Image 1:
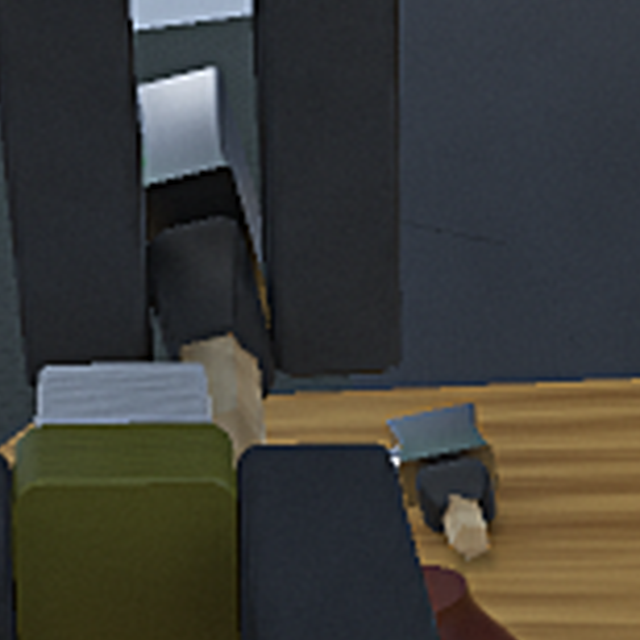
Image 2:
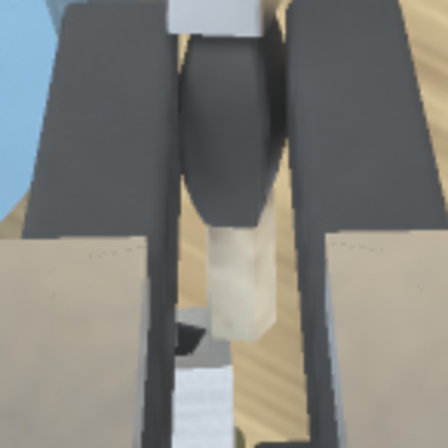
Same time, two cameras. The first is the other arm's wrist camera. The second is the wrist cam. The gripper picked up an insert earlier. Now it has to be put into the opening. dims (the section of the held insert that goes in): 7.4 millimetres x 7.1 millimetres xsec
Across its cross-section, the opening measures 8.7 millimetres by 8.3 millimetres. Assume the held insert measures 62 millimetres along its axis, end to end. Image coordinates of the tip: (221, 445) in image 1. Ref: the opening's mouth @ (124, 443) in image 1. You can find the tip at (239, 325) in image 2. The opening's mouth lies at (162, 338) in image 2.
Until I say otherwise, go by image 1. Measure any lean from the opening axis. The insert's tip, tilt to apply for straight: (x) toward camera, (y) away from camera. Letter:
x
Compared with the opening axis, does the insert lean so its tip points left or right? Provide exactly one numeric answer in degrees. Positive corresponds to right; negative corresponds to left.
-1
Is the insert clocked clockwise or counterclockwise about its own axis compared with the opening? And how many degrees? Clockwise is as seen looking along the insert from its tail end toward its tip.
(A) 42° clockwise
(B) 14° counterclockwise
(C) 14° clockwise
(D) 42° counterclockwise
C
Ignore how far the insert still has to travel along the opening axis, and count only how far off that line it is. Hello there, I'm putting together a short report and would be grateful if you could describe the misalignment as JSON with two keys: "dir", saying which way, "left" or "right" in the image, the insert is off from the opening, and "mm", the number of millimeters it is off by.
{"dir": "right", "mm": 8.1}
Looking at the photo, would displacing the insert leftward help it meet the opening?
Yes
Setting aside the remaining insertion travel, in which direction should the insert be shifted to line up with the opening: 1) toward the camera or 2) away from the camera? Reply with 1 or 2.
1
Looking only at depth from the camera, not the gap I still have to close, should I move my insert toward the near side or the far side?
Toward the near side.
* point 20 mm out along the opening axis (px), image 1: (122, 346)
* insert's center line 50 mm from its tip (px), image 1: (201, 201)
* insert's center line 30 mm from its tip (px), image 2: (233, 54)
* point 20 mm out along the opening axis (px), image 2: (155, 153)
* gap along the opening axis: 0.6 mm
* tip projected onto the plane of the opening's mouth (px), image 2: (239, 331)
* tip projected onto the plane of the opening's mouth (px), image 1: (221, 448)
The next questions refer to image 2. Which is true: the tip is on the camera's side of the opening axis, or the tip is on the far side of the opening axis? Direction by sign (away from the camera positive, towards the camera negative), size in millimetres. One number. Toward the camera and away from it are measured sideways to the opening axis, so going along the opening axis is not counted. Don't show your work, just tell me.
0.8
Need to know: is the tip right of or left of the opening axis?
right
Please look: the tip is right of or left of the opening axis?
right
